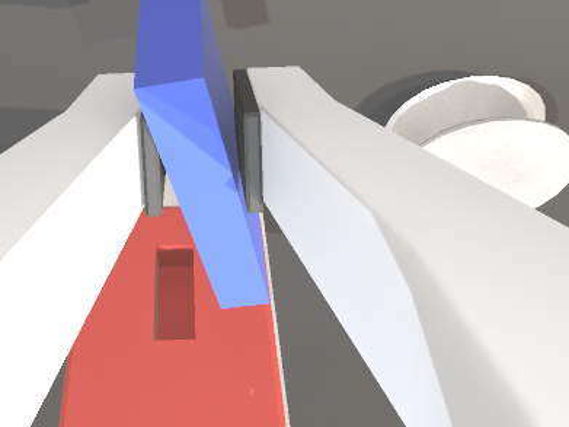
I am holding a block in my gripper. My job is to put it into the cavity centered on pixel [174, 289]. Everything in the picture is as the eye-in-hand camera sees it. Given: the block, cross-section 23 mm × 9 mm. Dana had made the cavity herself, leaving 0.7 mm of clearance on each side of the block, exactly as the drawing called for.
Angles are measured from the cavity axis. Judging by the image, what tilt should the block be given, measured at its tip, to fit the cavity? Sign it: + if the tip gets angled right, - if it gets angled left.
-10°
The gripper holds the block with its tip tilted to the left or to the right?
The tip is tilted to the right.
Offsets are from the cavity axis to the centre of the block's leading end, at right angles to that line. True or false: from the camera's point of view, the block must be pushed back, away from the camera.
True
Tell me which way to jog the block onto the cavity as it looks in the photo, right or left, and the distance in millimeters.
Left, 15 millimeters
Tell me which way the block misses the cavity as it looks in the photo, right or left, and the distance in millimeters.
Right, 15 millimeters
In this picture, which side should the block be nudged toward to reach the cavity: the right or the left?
It should be nudged toward the left.
